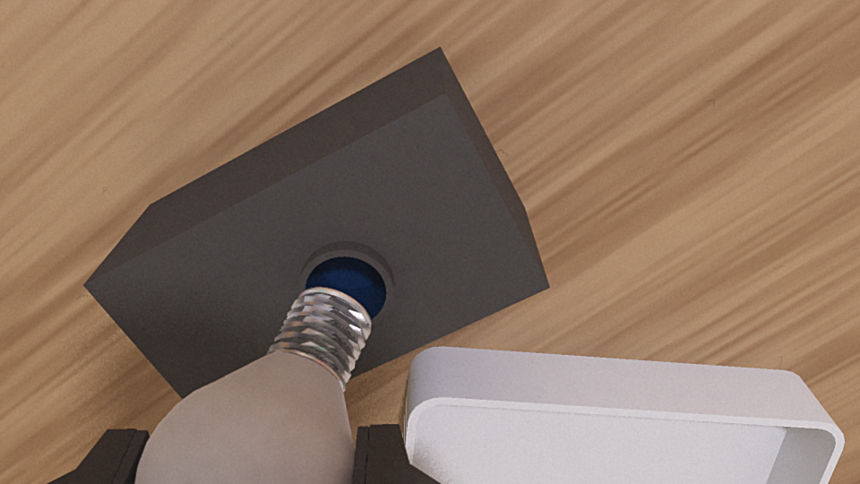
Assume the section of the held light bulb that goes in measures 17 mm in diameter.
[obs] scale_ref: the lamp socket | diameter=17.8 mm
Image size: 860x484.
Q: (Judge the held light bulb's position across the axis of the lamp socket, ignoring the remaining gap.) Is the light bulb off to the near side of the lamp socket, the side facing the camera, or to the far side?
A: near
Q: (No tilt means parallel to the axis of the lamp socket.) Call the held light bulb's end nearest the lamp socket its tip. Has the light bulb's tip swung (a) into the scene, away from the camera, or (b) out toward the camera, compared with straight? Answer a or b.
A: b
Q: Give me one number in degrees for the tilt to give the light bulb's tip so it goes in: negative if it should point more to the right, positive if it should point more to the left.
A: +13°
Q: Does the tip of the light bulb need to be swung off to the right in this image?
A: No.
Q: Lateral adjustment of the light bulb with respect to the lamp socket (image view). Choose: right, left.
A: Right
